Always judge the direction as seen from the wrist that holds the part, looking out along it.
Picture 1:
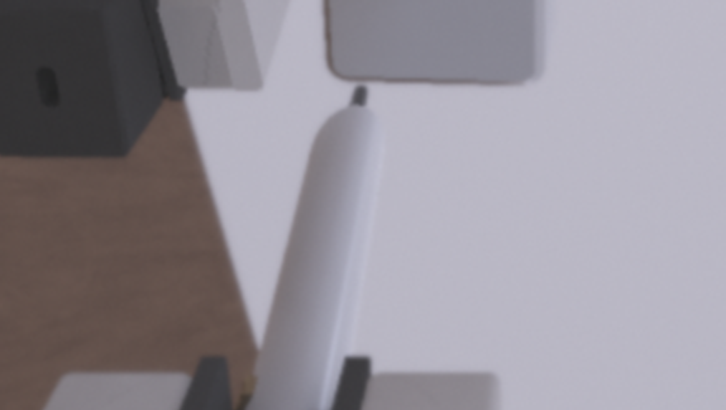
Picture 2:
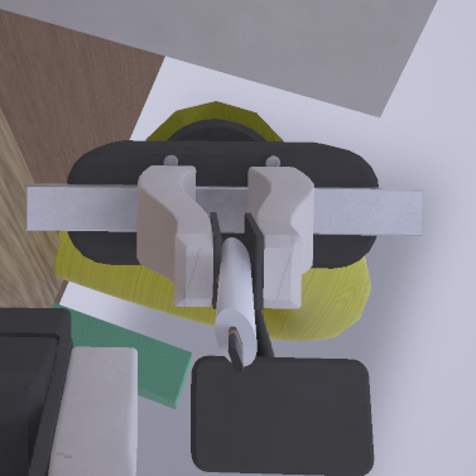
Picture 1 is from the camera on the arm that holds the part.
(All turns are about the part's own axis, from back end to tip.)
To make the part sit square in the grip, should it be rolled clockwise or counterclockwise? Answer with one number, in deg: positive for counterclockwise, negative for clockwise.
21

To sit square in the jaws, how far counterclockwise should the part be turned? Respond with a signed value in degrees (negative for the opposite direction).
21
